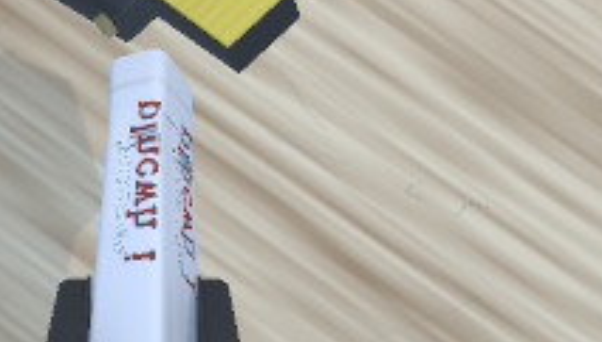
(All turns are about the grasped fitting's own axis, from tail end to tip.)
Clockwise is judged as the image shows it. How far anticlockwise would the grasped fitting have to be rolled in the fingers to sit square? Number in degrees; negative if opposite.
-25
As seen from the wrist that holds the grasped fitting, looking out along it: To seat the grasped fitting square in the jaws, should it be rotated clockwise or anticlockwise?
clockwise
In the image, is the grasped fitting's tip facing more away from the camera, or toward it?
away
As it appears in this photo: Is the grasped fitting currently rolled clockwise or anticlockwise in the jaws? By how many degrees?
25 deg anticlockwise
